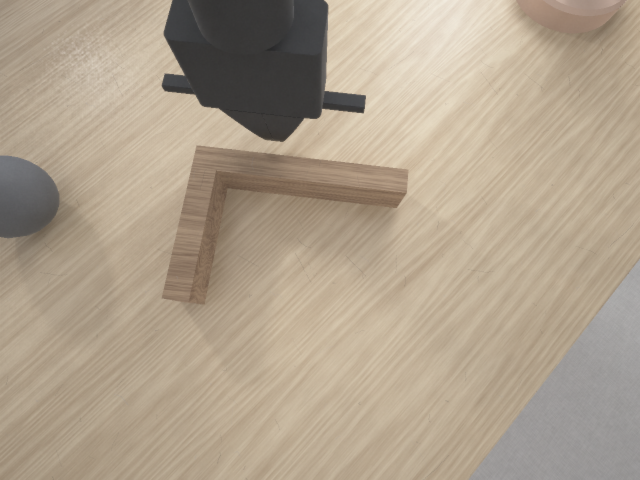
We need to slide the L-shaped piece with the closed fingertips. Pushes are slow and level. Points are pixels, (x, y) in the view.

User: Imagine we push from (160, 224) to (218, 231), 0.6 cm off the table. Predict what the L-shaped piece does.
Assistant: It slides, and turns counterclockwise by about 10° (seen from above).
